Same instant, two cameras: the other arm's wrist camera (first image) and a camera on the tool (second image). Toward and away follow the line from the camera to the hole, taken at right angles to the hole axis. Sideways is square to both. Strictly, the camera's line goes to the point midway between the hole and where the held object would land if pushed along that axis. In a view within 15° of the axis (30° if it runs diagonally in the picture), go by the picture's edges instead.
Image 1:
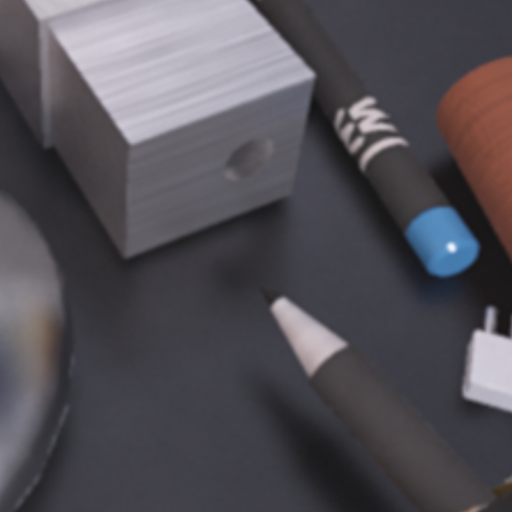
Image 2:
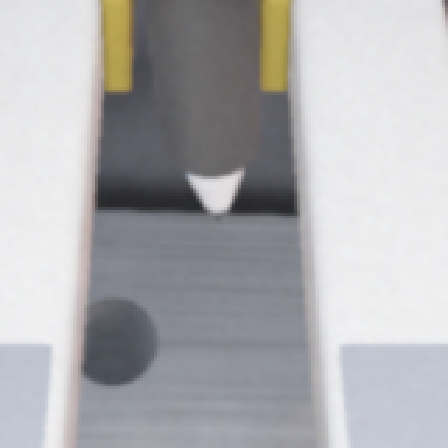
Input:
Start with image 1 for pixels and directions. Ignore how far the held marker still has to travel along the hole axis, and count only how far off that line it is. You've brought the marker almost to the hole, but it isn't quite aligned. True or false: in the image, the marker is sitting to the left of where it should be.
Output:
True

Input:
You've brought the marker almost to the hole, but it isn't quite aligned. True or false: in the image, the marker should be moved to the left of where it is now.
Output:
False

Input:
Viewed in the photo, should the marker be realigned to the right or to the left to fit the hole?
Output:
Right

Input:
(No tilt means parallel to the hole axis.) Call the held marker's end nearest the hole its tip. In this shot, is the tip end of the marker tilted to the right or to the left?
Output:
It's tilted to the left.

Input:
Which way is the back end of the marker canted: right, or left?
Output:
It's canted right.
